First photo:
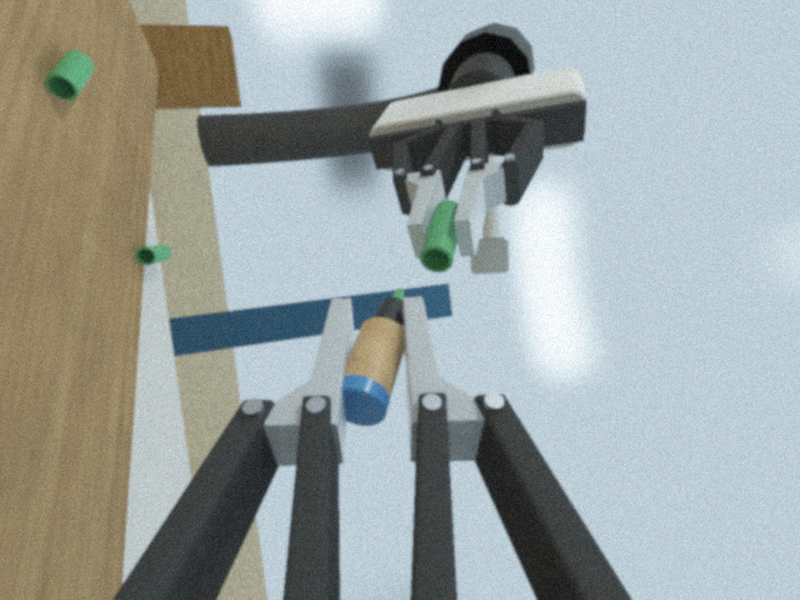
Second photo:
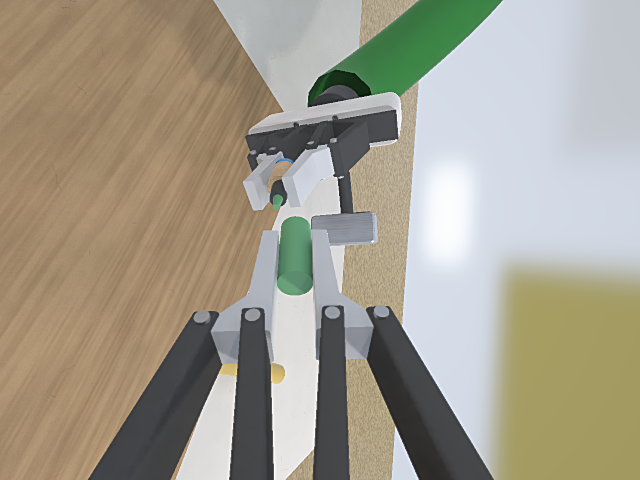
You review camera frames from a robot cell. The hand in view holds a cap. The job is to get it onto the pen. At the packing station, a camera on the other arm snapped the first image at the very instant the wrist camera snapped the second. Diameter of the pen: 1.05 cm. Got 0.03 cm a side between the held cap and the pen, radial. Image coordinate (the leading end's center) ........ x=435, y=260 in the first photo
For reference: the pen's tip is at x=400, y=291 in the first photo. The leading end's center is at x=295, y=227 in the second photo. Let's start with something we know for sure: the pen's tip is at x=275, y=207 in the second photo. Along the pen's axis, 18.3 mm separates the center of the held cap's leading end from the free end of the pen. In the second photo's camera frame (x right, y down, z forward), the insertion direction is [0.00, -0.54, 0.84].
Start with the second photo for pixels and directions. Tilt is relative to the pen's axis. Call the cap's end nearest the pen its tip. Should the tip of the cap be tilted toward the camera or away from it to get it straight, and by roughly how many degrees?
Away from the camera, 6°
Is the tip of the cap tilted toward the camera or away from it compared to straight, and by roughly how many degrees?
Toward the camera, 6°
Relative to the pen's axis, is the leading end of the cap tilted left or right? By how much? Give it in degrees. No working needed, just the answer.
left, 4 degrees
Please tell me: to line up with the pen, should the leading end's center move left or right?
left
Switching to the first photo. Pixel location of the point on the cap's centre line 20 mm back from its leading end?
x=443, y=231
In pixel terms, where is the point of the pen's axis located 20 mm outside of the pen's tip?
x=410, y=263
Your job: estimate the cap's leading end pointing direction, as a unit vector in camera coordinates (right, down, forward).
[-0.24, 0.69, -0.68]
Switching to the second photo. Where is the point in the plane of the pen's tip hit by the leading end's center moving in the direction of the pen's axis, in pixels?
x=298, y=209
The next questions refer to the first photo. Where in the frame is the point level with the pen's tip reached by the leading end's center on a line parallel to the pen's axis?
x=428, y=286
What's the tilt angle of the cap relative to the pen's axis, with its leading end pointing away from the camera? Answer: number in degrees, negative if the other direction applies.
8
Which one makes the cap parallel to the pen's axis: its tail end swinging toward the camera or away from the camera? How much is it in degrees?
away, 8 degrees
